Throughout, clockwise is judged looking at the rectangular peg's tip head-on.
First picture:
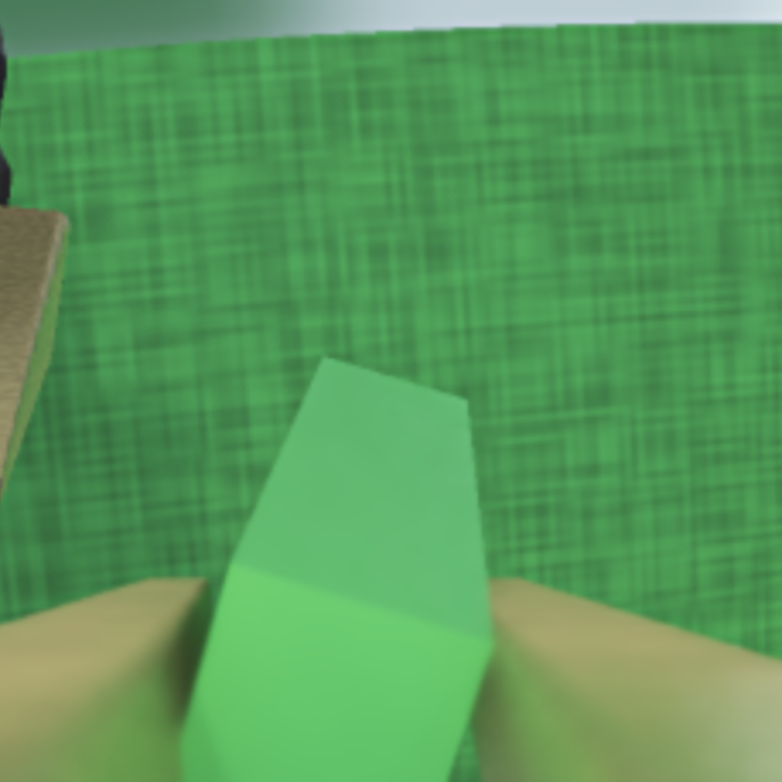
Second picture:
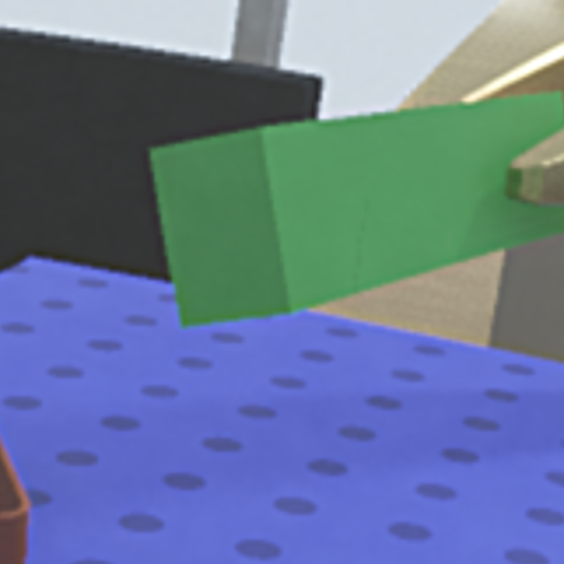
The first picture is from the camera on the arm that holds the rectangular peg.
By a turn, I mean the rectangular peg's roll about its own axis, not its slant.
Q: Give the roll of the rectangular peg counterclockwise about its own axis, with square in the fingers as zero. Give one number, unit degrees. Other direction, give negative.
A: 16
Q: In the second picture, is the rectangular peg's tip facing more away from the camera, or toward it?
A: toward
